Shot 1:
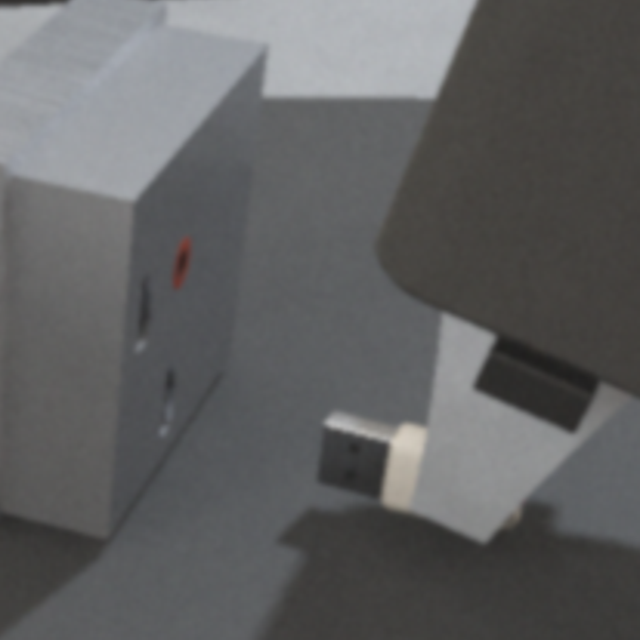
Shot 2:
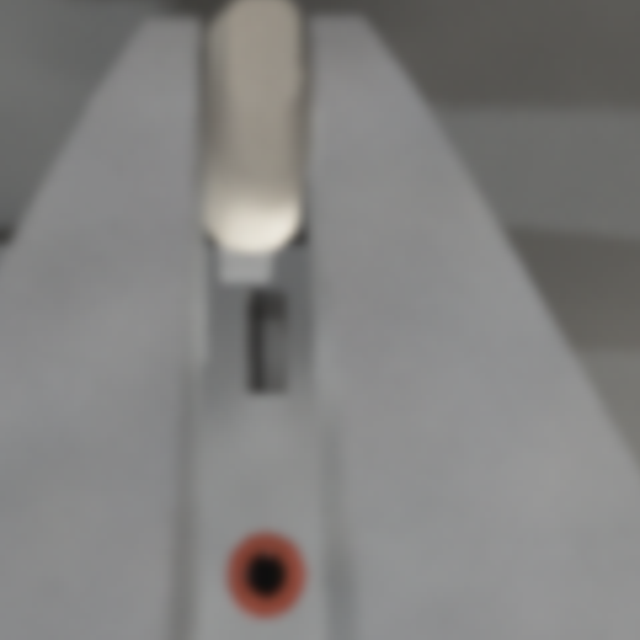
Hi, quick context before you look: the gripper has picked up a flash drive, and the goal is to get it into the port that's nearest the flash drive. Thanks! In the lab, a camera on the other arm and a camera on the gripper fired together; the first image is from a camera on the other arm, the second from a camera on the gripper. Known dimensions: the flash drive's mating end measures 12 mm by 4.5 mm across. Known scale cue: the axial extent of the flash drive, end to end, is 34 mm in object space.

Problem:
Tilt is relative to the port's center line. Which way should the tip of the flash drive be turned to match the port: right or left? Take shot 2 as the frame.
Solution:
Right
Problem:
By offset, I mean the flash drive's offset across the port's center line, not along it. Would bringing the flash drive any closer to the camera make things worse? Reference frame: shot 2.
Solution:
No
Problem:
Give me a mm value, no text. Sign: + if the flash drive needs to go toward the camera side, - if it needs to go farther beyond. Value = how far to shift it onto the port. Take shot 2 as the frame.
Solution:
3.2
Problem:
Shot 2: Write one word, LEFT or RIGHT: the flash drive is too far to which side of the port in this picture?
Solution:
LEFT
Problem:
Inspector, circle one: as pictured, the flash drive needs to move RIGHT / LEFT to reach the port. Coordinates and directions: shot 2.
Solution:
Right
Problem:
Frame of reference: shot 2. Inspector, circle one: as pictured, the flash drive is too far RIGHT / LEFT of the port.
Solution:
Left
